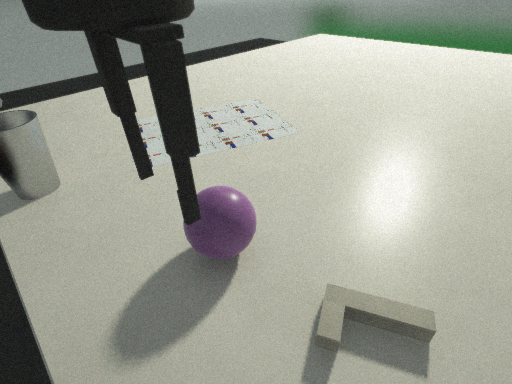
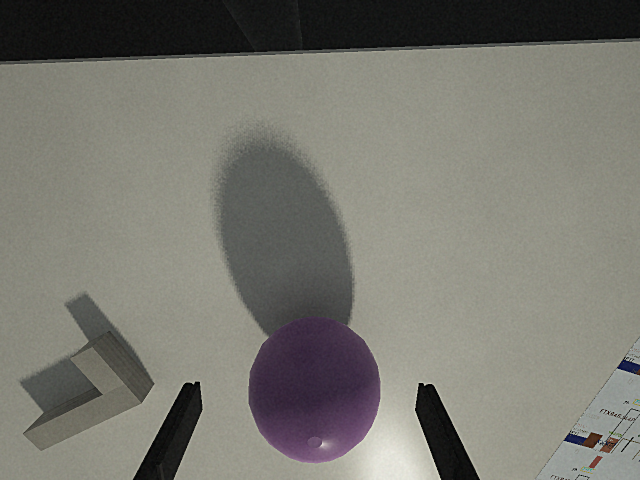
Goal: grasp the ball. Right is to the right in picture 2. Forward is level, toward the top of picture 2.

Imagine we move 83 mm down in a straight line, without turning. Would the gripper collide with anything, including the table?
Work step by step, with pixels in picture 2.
Path of the gripper's tip: (309, 395) to (311, 289)
Height above the table: 95 mm to 13 mm
Nothing is in the way.
Answer: No
